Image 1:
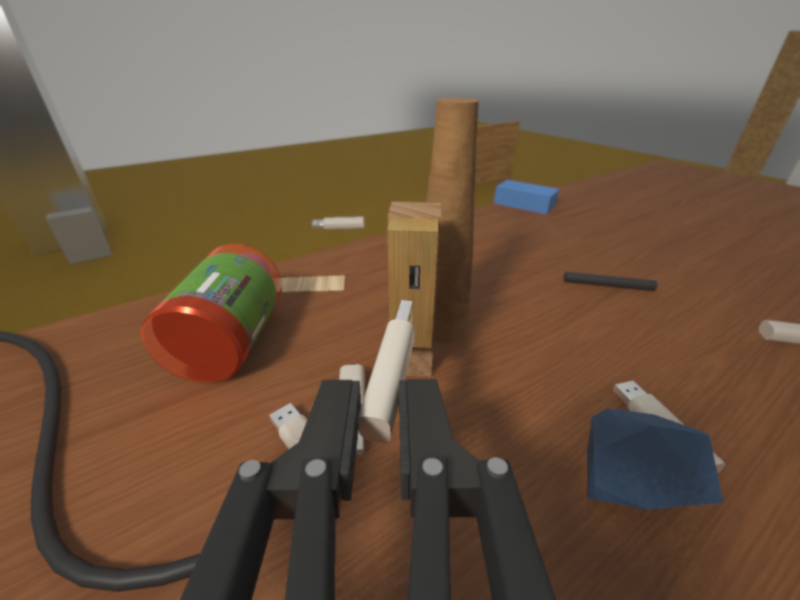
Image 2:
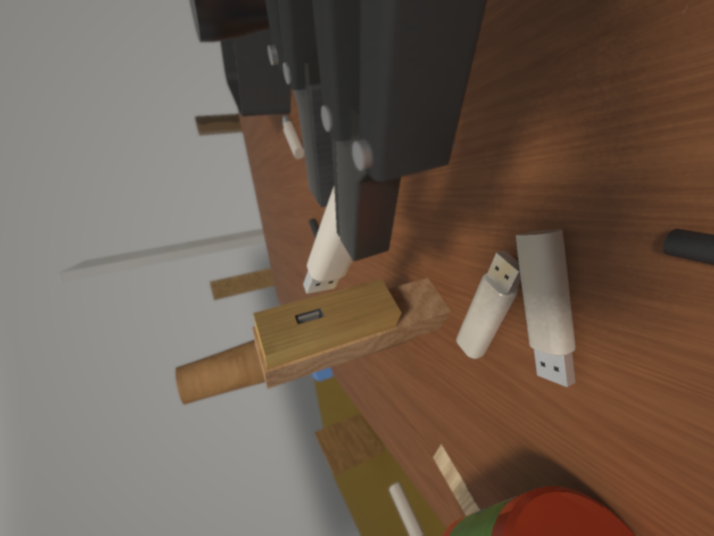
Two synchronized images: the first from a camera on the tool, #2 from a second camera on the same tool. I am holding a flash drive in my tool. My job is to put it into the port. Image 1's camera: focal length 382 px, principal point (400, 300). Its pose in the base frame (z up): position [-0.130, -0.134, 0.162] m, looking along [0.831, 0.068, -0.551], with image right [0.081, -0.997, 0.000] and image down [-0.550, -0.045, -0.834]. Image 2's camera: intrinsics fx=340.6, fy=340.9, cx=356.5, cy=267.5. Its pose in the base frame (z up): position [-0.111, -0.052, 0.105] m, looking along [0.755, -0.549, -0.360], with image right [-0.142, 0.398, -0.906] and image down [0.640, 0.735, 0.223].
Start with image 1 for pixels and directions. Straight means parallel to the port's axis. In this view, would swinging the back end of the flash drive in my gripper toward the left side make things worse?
Yes
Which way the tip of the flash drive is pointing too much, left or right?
It points too much to the right.
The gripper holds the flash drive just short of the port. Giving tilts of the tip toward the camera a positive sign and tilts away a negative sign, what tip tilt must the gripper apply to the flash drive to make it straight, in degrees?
-8°
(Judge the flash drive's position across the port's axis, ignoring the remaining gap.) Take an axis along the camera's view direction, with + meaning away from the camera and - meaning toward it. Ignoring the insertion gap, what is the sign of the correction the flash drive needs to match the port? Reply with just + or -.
-
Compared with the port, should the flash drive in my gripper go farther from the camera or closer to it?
It should go closer to the camera.
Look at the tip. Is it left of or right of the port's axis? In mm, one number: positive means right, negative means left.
-2
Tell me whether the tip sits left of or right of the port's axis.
Left
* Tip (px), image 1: (407, 311)
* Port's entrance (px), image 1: (414, 277)
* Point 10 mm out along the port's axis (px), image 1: (413, 289)
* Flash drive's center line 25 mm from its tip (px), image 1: (394, 358)
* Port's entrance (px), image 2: (309, 316)
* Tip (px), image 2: (319, 286)
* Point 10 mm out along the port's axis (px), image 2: (310, 303)
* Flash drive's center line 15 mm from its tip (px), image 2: (328, 264)
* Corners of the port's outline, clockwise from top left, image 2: (294, 315), (320, 307), (324, 316), (297, 324)
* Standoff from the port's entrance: 23 mm
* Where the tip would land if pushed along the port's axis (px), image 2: (316, 318)
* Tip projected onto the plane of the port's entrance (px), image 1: (410, 282)
